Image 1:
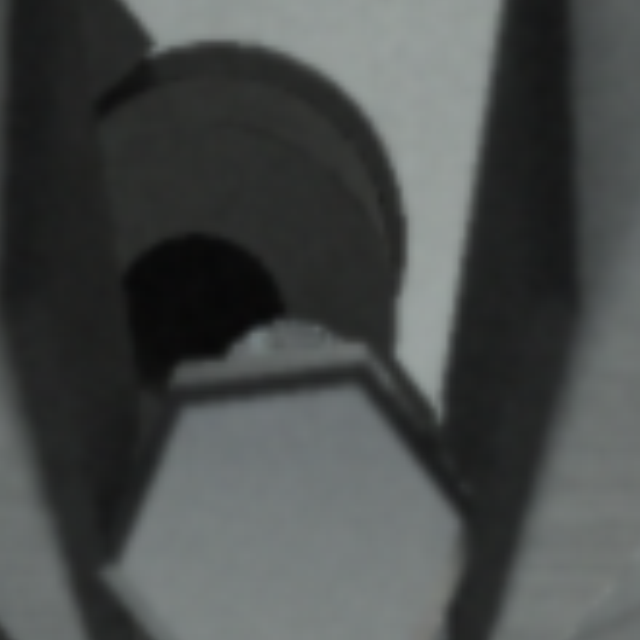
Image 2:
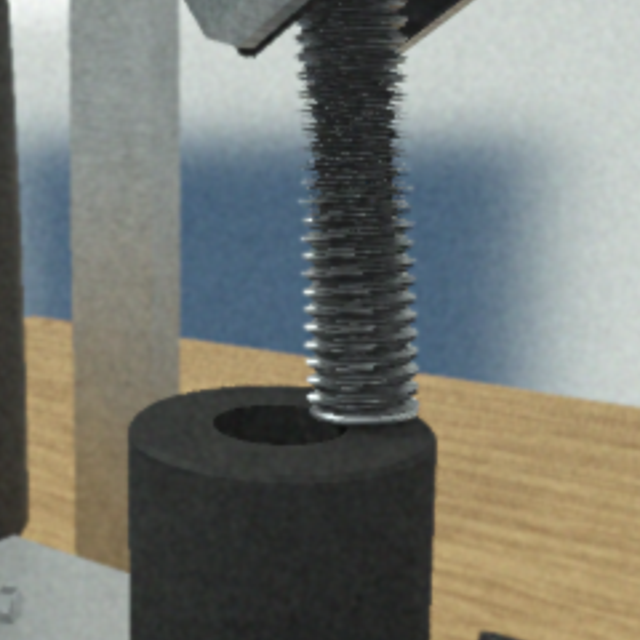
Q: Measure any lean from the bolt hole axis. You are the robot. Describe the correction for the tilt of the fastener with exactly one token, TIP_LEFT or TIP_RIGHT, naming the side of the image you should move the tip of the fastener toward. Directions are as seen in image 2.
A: TIP_LEFT
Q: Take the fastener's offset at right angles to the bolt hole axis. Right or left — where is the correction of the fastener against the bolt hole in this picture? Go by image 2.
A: Left
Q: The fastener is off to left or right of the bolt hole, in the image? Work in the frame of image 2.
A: Right
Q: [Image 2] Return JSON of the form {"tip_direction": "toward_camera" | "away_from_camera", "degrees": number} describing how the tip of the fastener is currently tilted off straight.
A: {"tip_direction": "toward_camera", "degrees": 3}
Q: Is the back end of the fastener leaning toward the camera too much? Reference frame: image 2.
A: No
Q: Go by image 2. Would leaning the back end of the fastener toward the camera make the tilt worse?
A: No
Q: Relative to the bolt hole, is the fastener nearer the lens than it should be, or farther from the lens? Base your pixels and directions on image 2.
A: Farther
